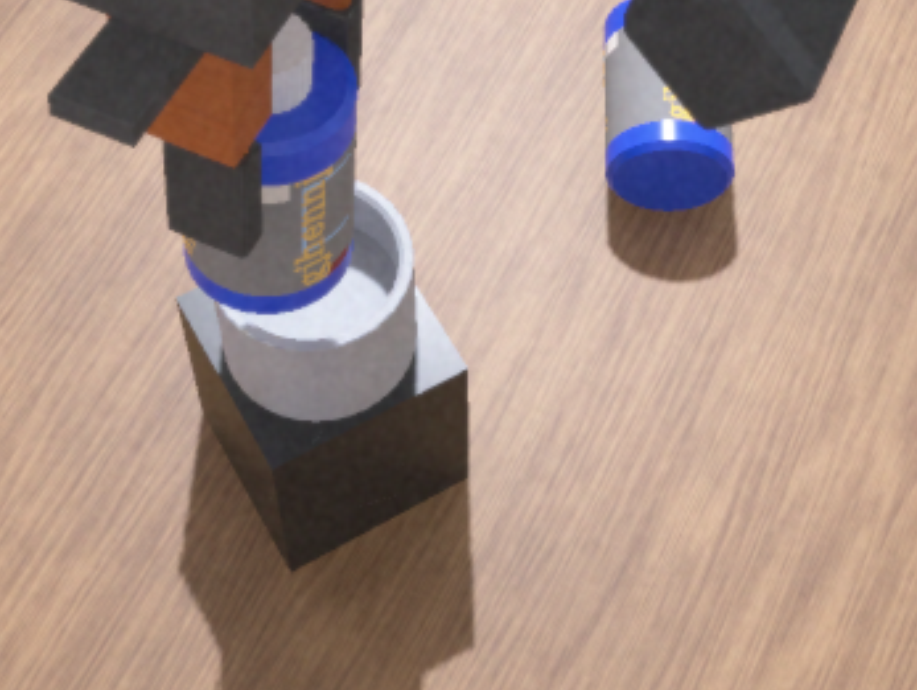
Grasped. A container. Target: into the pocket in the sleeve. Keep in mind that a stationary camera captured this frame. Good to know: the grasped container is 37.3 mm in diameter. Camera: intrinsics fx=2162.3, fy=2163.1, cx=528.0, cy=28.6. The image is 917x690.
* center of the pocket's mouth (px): (311, 258)
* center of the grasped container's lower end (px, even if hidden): (268, 251)
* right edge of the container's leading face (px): (342, 244)
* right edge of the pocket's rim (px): (397, 245)
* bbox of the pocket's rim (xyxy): [223, 185, 398, 336]
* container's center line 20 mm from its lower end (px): (267, 194)
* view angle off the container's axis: 38°
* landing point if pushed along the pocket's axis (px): (277, 310)
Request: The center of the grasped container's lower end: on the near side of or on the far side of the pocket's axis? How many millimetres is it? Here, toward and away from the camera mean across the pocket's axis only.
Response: near side, 12.4 mm
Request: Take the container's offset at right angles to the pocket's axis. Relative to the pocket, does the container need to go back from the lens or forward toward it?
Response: Back from the lens, 12.4 mm.
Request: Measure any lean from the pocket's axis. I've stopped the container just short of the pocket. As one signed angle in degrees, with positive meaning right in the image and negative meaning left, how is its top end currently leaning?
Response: 5°
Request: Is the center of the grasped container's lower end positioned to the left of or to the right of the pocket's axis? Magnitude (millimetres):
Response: left, 9.4 mm
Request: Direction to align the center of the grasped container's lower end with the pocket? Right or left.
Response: right
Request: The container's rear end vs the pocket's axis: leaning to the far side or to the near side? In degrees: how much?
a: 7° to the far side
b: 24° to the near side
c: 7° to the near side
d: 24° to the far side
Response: a
